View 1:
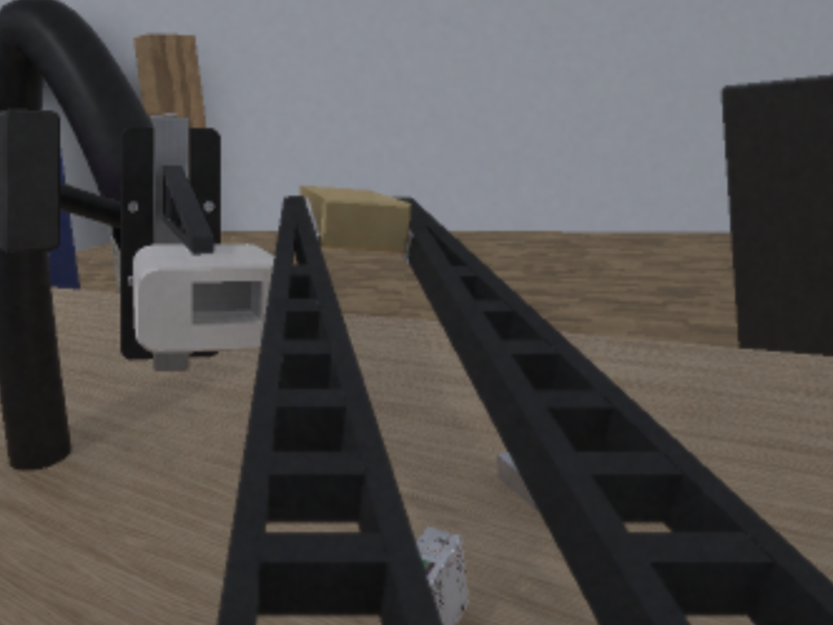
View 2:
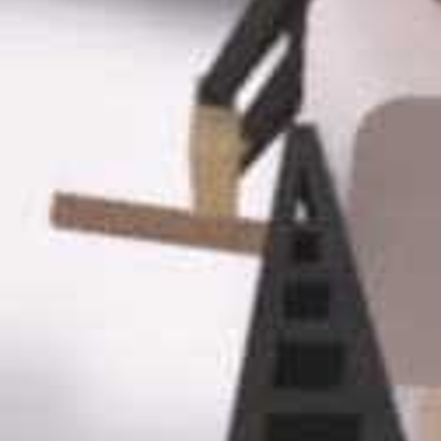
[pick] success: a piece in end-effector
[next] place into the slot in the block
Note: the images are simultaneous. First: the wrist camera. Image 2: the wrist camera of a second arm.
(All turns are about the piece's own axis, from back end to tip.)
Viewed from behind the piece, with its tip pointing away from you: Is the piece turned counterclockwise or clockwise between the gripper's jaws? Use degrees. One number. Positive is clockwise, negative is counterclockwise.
4

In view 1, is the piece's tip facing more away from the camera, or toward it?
away
